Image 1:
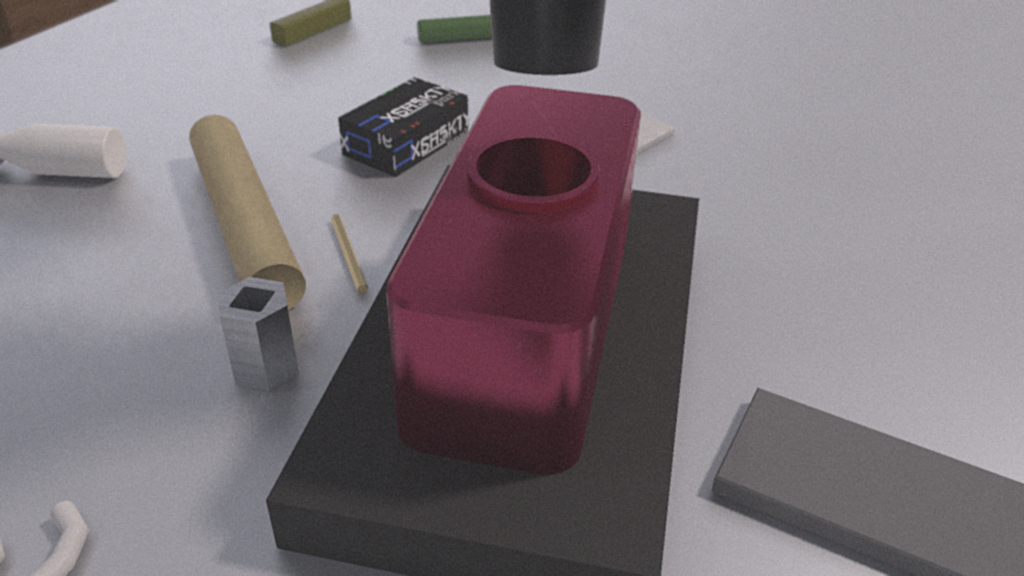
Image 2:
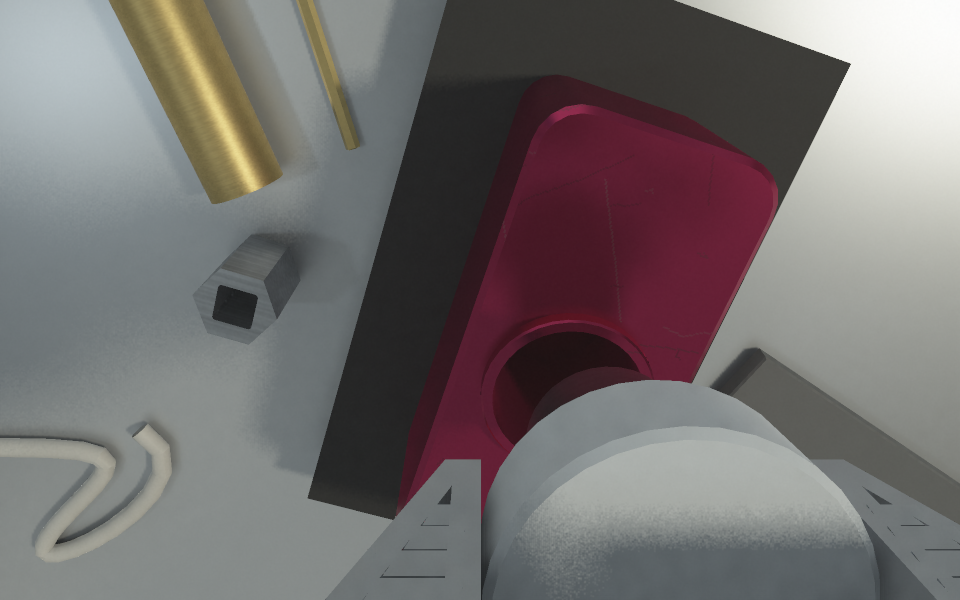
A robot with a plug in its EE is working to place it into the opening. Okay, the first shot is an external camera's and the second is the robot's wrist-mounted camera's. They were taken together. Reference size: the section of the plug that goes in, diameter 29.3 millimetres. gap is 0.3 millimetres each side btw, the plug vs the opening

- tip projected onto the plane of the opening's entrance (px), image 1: (541, 152)
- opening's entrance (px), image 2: (568, 399)
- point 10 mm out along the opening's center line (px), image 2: (574, 428)
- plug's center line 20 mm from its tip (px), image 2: (631, 502)
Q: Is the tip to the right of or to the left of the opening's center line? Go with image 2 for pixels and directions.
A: right
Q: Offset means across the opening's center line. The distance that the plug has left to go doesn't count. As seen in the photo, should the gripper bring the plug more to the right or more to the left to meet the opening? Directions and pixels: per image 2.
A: It should bring it more to the left.
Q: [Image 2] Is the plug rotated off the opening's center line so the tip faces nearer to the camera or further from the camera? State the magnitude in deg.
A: further, 11°
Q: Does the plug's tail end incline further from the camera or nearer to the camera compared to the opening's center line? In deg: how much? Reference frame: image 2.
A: nearer, 11°
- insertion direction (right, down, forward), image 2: [0.00, -0.40, 0.92]
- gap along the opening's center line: 25.2 mm
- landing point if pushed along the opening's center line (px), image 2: (585, 368)
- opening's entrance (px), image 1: (533, 165)
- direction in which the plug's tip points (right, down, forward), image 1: [-0.01, 0.89, 0.45]
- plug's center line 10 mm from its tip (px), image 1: (547, 21)
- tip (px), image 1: (546, 63)
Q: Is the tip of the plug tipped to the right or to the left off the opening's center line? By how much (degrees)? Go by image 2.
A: left, 3°
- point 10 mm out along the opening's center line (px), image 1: (535, 131)
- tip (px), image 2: (605, 443)
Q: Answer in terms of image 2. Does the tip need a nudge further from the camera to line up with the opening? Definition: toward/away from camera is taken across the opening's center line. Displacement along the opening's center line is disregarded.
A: yes
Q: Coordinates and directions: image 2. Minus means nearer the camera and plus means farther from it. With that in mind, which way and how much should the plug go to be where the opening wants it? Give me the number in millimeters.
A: +6.0 mm
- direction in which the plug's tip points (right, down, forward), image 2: [-0.01, -0.20, 0.98]
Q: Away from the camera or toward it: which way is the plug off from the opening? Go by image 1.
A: away
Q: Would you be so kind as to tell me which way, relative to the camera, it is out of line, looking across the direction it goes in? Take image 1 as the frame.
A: Away from the camera
